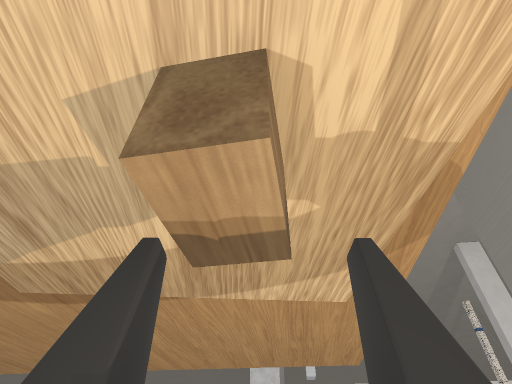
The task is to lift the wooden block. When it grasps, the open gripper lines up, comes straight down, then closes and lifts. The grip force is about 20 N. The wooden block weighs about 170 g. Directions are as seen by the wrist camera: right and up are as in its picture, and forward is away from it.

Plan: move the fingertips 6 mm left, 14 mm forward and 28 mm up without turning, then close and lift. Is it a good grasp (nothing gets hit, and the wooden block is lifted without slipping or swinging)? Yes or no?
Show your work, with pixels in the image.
Open fingertips: (158, 183) and (328, 183)
Their height above the table: 46 mm
Way in: clear.
The fingers overlap it by 22 mm from their tips.
Width at the pads: 55 mm
Once gripped, the pads press on it about 5° from head-on.
Weight: about 170 g
Center of mass: (227, 164), 2 mm horizontally from the middle of where it's gripped
The pads can hold that.
Answer: Yes
